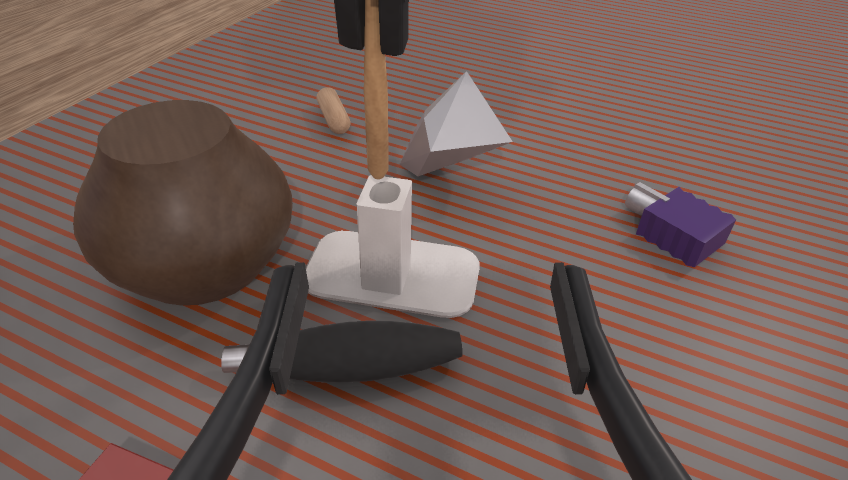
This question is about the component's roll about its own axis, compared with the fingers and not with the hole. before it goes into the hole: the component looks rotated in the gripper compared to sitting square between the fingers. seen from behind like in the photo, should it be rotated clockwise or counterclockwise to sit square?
clockwise

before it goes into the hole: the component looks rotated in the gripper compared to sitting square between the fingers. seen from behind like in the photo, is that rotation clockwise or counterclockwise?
counterclockwise

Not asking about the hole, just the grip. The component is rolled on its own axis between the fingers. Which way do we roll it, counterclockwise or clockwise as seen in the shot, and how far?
Clockwise, 14°

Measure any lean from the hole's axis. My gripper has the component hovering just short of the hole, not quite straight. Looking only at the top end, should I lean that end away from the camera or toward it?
Away from the camera.

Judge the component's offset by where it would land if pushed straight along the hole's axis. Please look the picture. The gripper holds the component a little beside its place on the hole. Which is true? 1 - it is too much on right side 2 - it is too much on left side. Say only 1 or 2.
2

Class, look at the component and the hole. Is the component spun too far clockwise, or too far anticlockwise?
anticlockwise

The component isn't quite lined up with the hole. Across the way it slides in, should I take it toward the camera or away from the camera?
toward

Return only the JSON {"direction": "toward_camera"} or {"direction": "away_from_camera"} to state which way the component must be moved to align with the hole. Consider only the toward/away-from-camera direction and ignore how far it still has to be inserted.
{"direction": "toward_camera"}

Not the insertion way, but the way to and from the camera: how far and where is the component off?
1.8 mm too far from the camera
